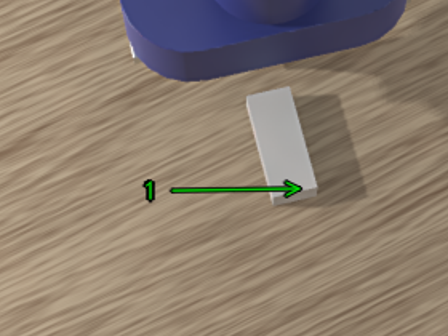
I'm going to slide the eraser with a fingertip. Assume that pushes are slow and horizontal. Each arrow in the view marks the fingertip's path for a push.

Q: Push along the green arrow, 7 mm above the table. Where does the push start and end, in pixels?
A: From (172, 190) to (298, 188)

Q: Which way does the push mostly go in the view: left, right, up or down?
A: right

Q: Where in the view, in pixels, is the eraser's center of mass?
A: (281, 145)

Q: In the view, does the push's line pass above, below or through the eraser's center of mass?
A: Below it

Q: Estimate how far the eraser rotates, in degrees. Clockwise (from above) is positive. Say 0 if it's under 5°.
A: -34
